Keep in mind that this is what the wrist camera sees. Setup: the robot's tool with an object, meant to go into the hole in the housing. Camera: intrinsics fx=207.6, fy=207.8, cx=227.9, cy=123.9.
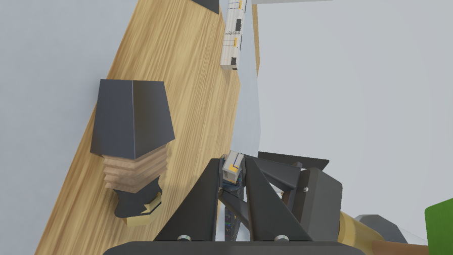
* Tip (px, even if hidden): [232, 172]
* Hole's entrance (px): [231, 170]
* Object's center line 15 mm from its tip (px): [232, 165]
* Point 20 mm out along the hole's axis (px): [240, 164]
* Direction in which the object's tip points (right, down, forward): [0.02, 0.50, 0.87]
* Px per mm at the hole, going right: 1.2
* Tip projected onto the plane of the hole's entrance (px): [226, 176]
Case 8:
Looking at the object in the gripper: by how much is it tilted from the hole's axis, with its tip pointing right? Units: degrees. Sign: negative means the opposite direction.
+19
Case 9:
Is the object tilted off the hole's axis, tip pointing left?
No
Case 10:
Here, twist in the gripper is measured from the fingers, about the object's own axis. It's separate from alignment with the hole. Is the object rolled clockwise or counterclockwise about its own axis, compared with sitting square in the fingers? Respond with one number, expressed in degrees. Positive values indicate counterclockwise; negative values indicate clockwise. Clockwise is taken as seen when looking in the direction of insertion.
-23
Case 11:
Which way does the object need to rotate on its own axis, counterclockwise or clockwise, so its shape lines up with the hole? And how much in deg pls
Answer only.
13 deg counterclockwise
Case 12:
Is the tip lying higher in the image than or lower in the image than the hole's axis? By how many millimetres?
5.3 mm lower
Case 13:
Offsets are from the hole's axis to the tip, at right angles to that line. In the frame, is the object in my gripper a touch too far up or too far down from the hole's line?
down
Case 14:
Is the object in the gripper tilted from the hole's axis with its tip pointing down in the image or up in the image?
Down
